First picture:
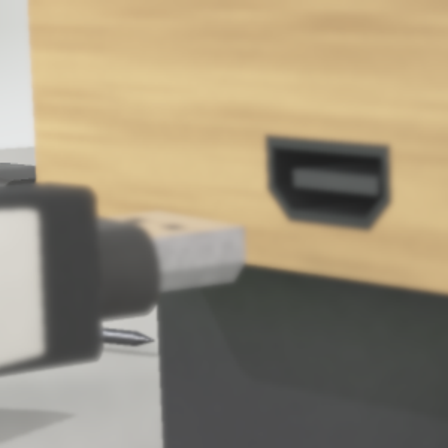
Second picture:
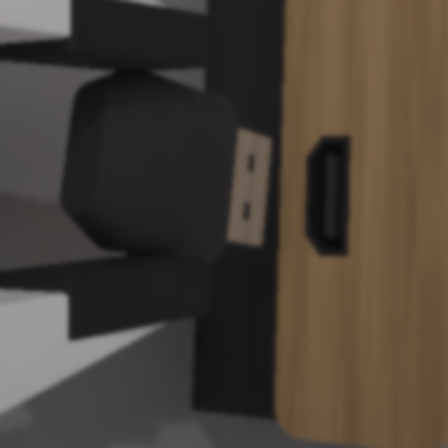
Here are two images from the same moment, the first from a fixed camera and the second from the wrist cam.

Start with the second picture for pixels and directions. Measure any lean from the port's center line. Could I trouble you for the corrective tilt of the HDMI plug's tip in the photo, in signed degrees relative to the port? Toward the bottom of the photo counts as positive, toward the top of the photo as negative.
-6°
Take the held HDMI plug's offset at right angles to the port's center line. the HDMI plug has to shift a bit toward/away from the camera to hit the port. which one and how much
toward, 3.9 mm
